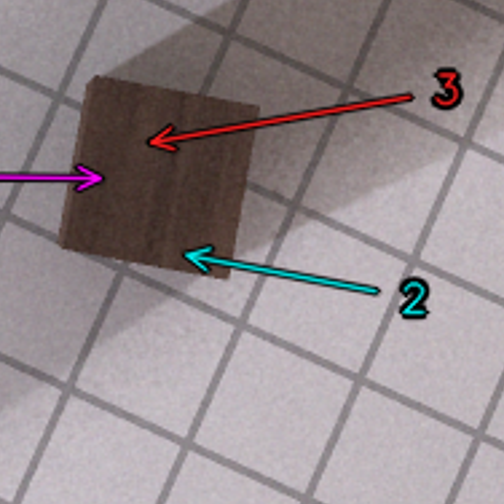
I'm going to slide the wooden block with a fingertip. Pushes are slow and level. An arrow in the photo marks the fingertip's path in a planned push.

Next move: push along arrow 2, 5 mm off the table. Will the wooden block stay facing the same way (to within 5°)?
No
